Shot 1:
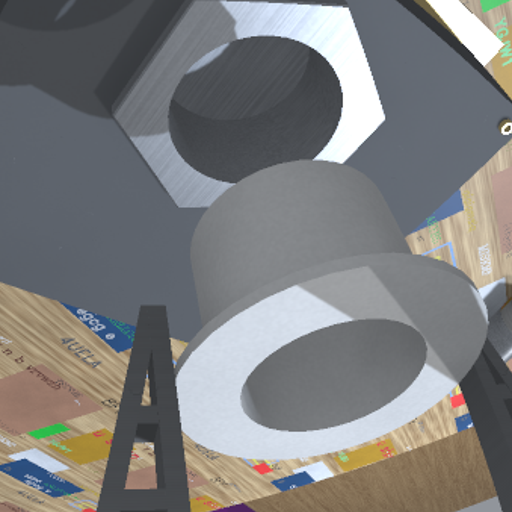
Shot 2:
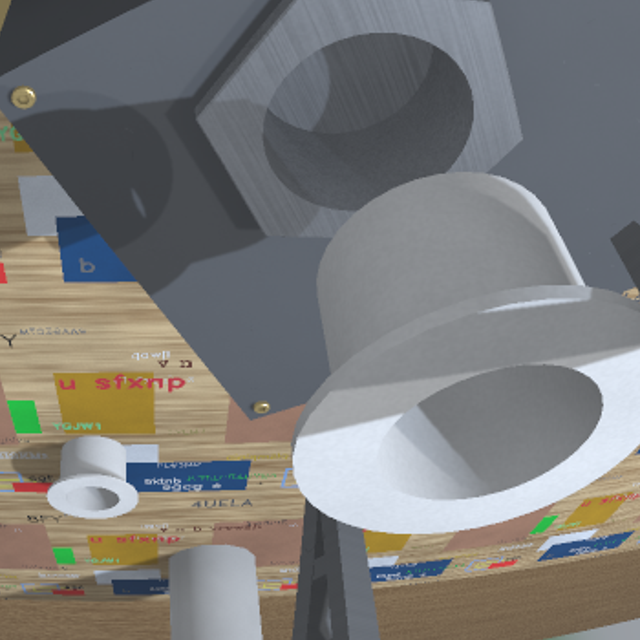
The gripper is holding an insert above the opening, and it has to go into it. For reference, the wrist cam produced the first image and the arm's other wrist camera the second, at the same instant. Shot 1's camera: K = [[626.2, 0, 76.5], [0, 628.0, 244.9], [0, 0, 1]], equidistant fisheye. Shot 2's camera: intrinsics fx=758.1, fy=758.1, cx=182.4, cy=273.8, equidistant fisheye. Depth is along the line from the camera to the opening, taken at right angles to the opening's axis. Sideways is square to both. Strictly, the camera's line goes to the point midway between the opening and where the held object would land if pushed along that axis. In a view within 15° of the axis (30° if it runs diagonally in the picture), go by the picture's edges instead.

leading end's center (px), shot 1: (291, 243)
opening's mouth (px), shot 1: (257, 115)
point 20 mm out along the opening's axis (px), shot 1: (278, 174)
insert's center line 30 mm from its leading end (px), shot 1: (334, 378)
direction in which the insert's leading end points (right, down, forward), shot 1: [-0.01, -0.69, 0.72]
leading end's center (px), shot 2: (439, 273)
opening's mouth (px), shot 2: (370, 128)
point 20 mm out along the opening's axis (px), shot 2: (397, 200)
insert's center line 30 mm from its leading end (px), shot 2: (491, 436)
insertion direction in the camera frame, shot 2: [-0.04, -0.72, 0.69]
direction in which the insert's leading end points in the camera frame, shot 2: [-0.01, -0.69, 0.72]
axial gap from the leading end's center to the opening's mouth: 34 mm
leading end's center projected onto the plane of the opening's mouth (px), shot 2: (388, 139)
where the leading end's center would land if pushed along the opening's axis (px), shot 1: (255, 131)
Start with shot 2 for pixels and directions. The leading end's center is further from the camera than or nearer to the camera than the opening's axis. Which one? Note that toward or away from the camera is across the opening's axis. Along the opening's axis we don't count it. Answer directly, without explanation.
further
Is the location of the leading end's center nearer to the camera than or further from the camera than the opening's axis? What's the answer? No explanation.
further
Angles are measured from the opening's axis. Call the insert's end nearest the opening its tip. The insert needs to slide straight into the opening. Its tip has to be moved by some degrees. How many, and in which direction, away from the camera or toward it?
3 degrees, toward the camera.
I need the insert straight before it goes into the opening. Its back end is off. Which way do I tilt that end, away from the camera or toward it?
Away from the camera.
